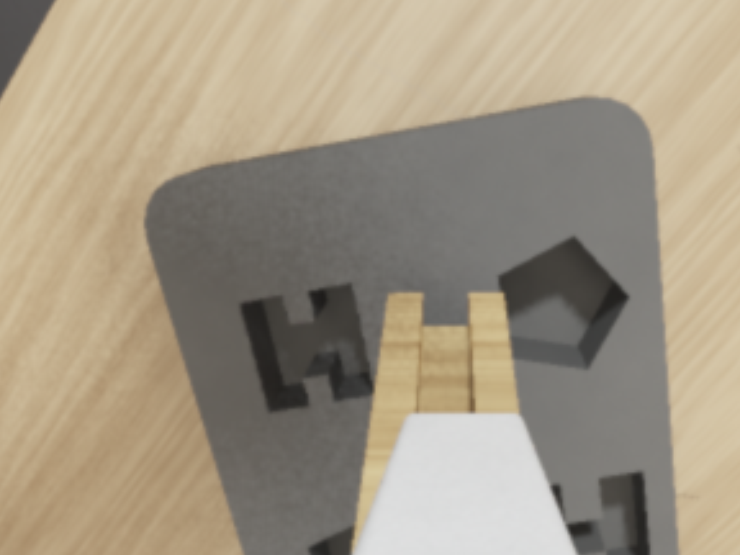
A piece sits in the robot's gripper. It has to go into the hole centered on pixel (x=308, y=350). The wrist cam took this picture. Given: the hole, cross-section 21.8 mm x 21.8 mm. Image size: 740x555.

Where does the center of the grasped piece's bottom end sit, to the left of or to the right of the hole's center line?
Right
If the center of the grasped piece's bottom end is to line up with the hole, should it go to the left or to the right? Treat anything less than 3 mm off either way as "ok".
Left
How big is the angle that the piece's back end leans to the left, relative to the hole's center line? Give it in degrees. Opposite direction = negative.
-1
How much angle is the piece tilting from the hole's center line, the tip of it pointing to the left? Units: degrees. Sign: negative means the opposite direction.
1
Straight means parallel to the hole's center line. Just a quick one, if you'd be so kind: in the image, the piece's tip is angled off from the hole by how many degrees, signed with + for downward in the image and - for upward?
-9°
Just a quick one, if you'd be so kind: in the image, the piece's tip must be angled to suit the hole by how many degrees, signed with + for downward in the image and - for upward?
+9°
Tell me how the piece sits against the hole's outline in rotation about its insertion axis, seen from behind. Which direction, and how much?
Clockwise, 9 degrees
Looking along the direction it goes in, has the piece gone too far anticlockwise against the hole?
No
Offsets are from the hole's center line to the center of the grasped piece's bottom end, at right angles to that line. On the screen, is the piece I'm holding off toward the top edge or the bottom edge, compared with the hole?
top
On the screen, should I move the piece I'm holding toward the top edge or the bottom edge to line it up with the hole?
bottom
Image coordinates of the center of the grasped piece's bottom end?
(446, 347)
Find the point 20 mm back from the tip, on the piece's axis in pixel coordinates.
(446, 400)
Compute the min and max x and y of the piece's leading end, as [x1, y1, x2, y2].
[389, 293, 503, 398]
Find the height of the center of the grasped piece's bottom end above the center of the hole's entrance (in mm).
19.9 mm
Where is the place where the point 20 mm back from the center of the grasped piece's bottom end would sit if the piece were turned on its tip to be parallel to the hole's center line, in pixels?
(444, 380)
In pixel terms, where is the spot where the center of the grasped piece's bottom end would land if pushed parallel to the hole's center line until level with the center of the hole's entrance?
(447, 321)
